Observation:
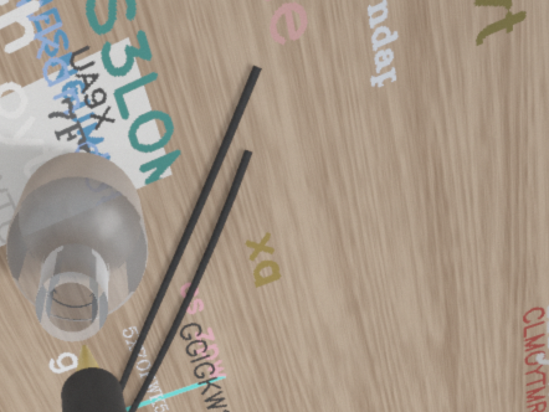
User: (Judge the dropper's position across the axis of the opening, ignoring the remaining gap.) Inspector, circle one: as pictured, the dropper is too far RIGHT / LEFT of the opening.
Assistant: Right

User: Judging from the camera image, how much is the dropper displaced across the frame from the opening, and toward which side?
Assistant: 5.0 mm toward the right

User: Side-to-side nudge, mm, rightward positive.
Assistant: -5.0 mm

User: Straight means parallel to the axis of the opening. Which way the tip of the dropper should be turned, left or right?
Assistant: It should be turned to the right.

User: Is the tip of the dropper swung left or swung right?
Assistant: It's swung left.

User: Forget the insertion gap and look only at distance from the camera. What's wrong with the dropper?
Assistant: Too far from the camera.
